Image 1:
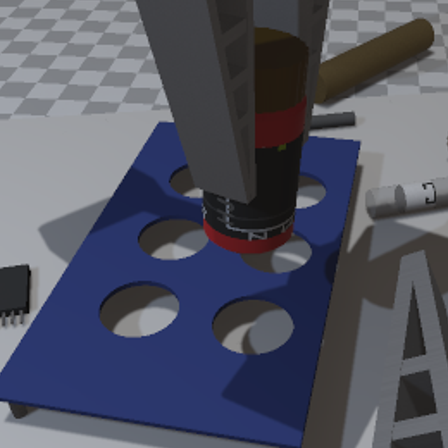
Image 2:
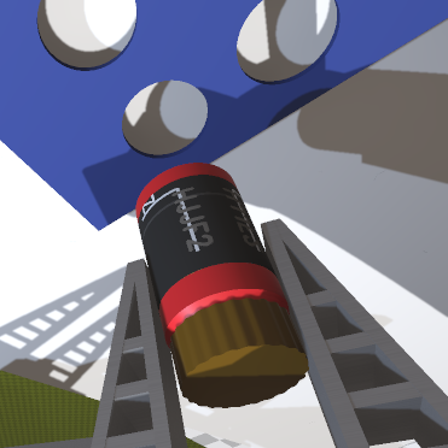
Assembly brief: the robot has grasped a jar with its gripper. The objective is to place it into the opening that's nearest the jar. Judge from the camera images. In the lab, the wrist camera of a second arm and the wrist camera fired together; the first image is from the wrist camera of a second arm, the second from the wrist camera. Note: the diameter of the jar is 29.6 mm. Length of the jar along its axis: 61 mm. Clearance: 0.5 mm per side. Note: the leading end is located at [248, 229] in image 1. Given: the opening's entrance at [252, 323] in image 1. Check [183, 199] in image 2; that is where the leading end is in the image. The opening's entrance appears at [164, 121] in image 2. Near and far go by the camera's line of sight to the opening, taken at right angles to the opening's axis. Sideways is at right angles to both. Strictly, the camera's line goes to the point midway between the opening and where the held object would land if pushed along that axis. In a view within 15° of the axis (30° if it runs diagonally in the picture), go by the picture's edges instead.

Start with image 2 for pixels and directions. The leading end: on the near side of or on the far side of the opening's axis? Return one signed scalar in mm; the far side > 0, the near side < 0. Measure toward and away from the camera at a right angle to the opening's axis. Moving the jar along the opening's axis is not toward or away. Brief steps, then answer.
Image 2: leading end at [183, 199], opening at [164, 121]
Image 1: leading end at [248, 229], opening at [252, 323]
Let g be the gap along the axis, d the offset away from image 2's camera, and s the offset to the right in image 2
s ≈ -0.2 mm
In image 2 it looks 23.1 mm out along the axis: 0.53 g + 0.85 d = 23.1
In image 1 it looks 30.8 mm out along the axis: 0.7 g - 0.4 d + 0.6 s = 30.8
Solving: g = 44.0 mm, d = -0.3 mm
=> -0.3
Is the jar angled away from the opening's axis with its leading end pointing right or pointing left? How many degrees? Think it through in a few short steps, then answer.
Leading end at [183, 199]
50 mm back along its center line: [230, 338]
If it were straight, that would be at [218, 335]
The difference has a component of 11.1 px right
At about 4.45 px/mm, that's 11.1 / 4.45 = 2.5 mm
Its tail end leans asin(2.5 / 50) = 3° that way, so its leading end points left
=> Left, 3 deg
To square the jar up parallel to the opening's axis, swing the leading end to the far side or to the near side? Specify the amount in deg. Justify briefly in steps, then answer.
If it were straight, the jar would be seen about 41° from end-on
It's seen about 44° from end-on
Its tail end leans 44 - 41 = 3° to the far side, so its leading end points to the near side
=> Far side, 3 deg
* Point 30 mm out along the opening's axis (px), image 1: [250, 262]
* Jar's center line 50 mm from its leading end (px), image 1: [255, 85]
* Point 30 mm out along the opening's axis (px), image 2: [177, 172]
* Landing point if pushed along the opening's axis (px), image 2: [164, 121]
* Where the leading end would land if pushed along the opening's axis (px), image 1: [251, 323]
